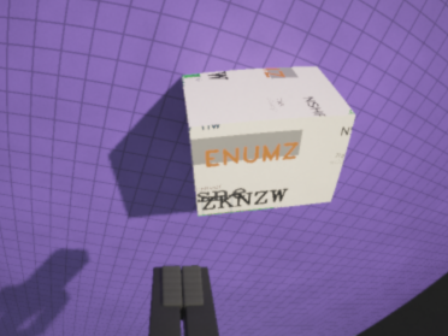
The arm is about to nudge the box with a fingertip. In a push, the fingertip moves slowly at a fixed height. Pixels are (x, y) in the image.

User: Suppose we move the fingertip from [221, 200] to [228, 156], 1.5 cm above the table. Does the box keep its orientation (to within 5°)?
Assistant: No.
